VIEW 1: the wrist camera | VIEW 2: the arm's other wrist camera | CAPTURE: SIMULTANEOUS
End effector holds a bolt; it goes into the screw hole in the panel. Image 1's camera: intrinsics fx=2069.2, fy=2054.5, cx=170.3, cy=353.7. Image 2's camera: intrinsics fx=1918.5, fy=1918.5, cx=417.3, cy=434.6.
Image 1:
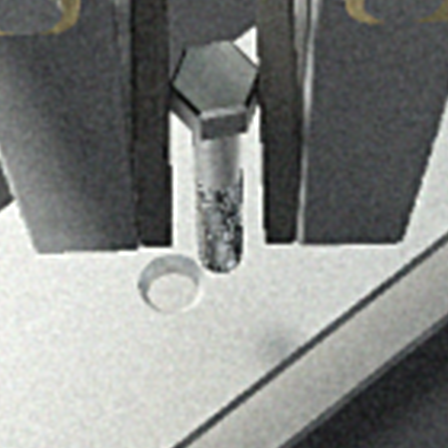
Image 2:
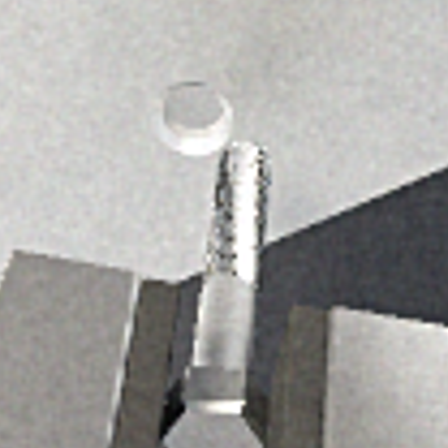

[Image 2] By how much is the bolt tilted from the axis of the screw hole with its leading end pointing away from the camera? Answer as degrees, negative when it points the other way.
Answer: -3.1

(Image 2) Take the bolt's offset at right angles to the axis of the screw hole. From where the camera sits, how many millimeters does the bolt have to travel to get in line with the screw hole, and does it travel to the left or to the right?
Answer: 4 mm, to the left

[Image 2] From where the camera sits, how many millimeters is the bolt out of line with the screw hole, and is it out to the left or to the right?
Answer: 4 mm, to the right
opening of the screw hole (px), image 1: (172, 283)
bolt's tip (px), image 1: (220, 254)
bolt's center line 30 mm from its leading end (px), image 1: (215, 81)
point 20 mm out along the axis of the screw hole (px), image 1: (162, 169)
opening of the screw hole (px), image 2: (192, 118)
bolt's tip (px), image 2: (245, 163)
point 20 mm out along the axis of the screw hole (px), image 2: (166, 267)
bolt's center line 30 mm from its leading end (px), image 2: (213, 437)
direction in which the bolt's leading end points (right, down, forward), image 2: [0.00, -0.67, 0.74]
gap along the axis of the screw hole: 5 mm
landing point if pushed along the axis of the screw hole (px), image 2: (250, 128)
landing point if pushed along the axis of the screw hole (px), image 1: (221, 281)
